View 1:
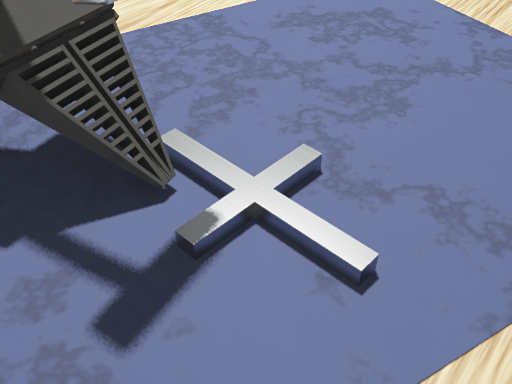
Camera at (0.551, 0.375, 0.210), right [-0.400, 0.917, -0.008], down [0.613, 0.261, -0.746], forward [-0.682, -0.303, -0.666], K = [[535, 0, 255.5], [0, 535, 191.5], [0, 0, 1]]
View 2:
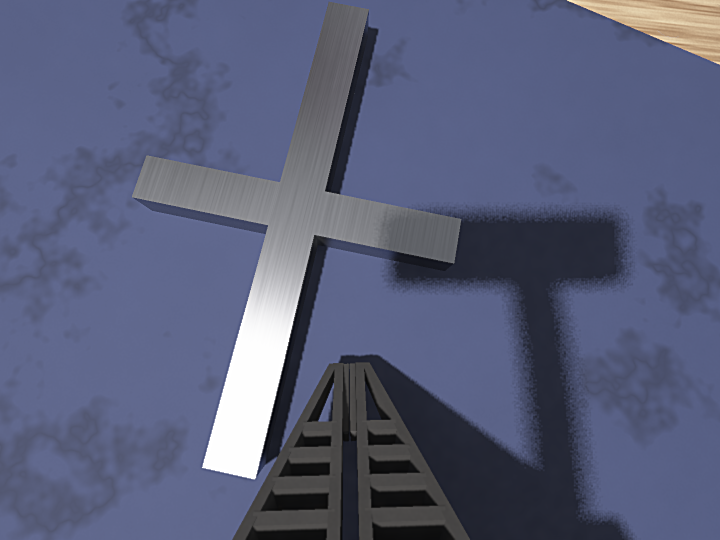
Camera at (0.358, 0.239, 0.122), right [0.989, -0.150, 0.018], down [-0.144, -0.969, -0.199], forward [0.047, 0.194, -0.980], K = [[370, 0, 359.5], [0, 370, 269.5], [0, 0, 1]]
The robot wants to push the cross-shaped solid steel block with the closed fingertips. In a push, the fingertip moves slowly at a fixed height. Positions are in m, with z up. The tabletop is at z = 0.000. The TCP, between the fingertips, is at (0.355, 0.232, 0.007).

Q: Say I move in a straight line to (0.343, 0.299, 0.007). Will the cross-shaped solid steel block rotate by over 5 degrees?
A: No.
